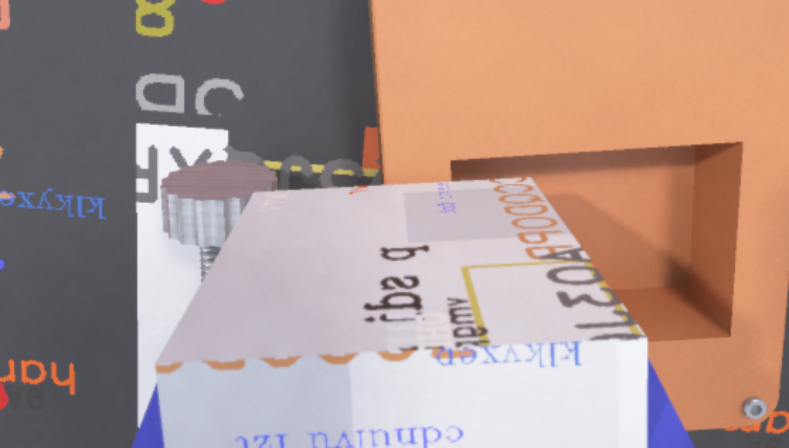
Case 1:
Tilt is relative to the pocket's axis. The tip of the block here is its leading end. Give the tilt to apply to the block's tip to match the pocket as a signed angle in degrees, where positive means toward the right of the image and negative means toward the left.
+2°

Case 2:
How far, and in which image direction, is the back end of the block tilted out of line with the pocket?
2° to the right

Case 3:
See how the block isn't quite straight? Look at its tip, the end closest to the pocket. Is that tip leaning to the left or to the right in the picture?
Left

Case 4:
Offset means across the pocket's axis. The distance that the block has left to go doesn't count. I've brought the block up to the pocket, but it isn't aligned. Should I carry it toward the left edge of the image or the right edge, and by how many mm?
The right edge, 38.2 mm

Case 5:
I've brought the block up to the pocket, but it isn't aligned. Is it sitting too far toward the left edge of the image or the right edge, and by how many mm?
The left edge, 38.2 mm

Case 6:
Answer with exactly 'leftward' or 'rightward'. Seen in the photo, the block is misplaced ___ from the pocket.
leftward

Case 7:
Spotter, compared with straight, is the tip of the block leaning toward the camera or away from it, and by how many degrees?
Away from the camera, 5°

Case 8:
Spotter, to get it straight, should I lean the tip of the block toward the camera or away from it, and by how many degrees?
Toward the camera, 5°

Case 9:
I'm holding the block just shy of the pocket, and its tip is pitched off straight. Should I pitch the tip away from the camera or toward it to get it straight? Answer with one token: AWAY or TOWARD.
TOWARD
